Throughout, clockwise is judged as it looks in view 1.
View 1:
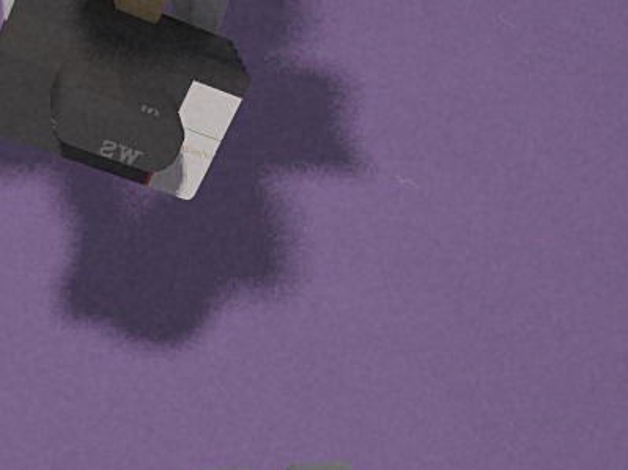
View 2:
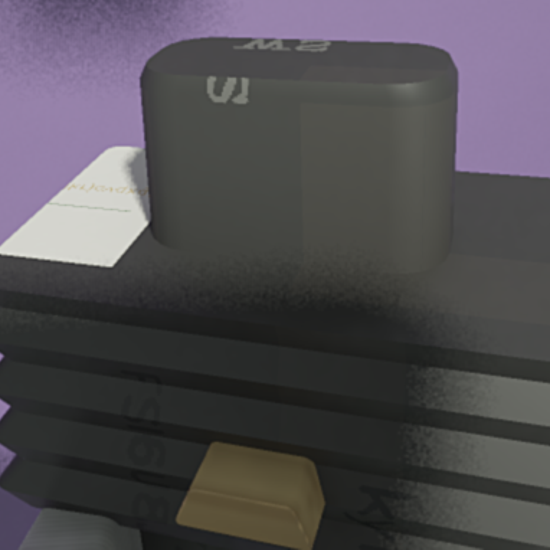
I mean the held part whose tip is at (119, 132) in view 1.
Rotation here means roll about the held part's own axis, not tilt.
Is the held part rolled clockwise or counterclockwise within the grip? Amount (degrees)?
Clockwise, 17°
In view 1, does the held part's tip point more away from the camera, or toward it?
Toward
